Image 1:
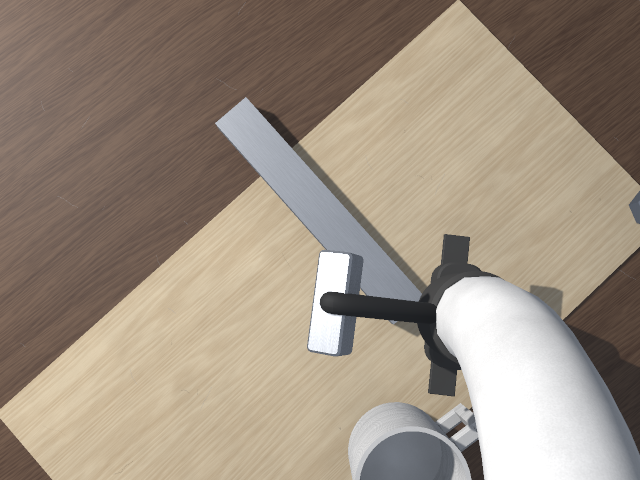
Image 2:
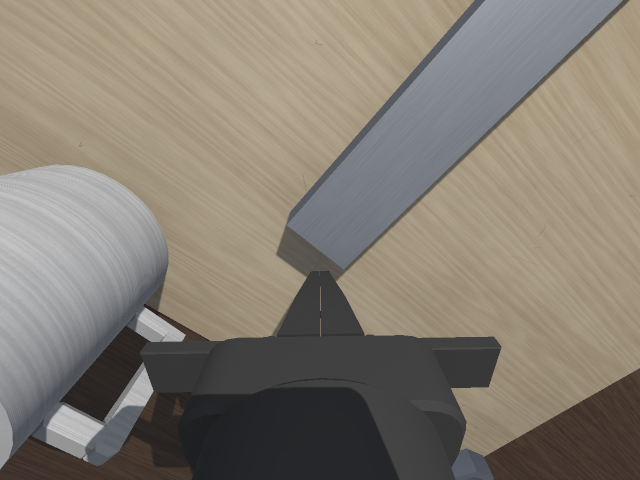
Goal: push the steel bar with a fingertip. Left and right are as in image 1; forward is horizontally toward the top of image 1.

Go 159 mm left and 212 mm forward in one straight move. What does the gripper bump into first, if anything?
The steel bar
